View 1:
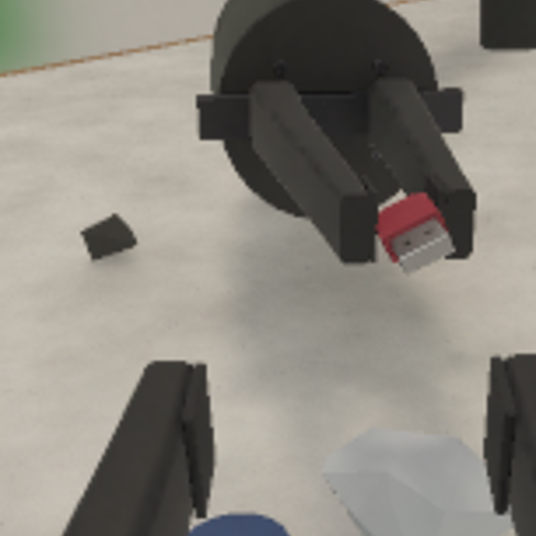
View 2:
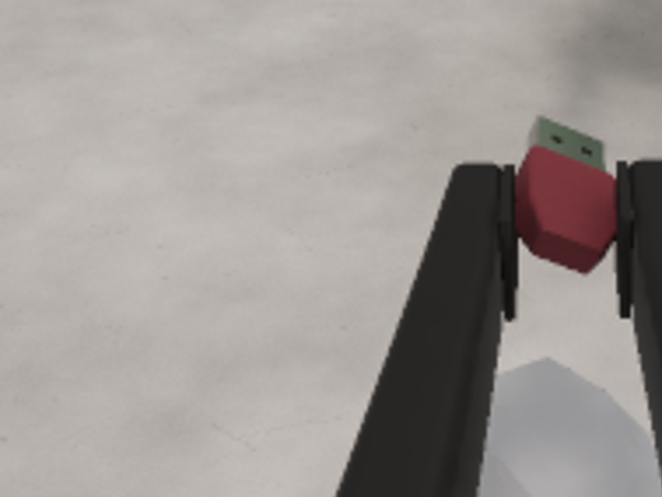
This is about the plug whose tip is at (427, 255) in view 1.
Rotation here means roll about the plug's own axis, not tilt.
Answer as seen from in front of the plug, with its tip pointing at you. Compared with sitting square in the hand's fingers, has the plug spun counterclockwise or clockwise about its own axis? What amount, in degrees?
counterclockwise, 25.9 degrees

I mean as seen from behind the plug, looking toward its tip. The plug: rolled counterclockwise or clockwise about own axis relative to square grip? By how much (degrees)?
clockwise, 25.9 degrees
